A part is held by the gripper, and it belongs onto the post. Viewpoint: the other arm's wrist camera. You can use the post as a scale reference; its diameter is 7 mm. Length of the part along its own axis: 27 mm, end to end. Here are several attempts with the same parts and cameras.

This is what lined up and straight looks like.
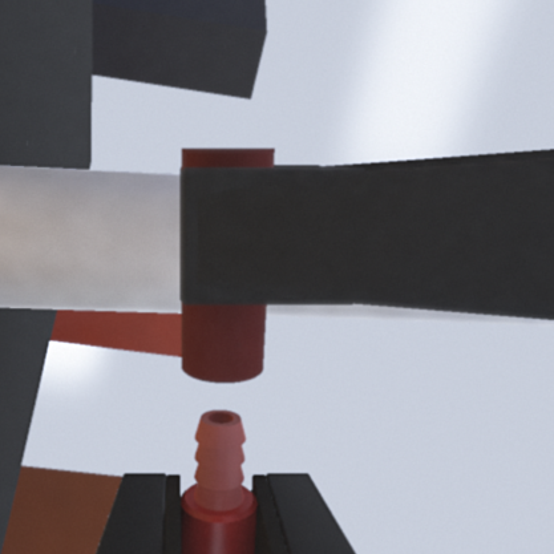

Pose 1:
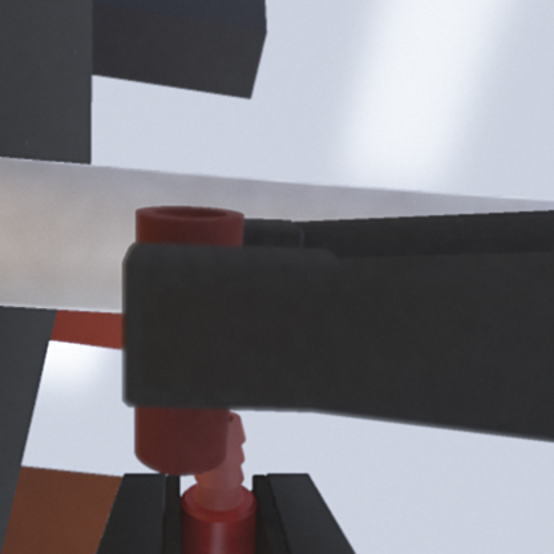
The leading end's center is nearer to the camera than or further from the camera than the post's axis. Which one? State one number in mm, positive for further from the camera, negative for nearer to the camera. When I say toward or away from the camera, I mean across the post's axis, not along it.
-12
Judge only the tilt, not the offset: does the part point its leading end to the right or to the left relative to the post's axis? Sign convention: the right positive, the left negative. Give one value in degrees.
-2
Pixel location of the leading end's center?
[180, 452]
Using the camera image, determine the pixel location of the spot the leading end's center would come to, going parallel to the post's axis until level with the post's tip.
[180, 459]
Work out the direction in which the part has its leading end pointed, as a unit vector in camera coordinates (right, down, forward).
[-0.03, 0.93, 0.37]

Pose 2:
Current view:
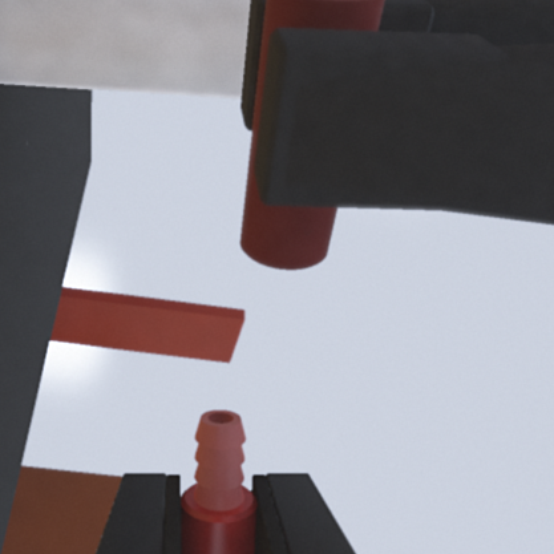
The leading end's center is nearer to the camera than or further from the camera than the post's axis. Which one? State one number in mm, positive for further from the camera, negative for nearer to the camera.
1
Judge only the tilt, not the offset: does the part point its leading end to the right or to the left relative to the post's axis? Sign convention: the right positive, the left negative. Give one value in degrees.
-4
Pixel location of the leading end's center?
[283, 247]
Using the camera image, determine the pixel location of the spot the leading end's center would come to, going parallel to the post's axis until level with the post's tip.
[273, 416]
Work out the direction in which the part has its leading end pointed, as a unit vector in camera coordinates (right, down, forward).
[-0.03, 0.75, 0.67]

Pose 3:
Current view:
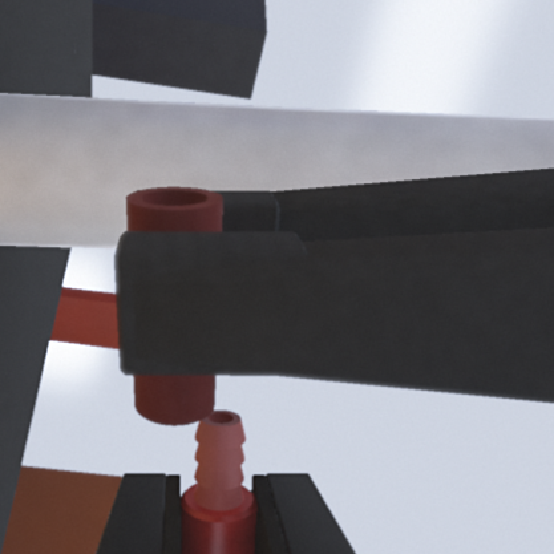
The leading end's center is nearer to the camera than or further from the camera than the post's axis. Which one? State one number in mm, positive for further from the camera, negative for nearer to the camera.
-1
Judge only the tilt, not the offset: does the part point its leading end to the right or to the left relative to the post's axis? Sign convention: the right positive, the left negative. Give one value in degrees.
0
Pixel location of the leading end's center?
[174, 404]
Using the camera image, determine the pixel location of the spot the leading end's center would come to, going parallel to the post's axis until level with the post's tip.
[174, 419]
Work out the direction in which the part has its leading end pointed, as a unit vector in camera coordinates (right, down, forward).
[0.00, 0.87, 0.49]

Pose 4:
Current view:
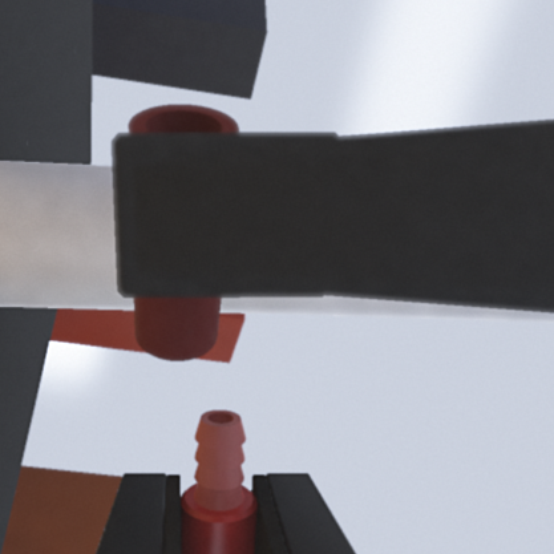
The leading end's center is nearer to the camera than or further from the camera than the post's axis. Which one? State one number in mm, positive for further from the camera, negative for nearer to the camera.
1
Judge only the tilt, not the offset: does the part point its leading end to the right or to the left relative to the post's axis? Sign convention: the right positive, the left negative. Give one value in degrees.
-3
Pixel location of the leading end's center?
[176, 333]
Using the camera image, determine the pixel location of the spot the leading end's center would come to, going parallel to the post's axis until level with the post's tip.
[176, 415]
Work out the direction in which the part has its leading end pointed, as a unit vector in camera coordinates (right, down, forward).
[-0.03, 0.70, 0.71]
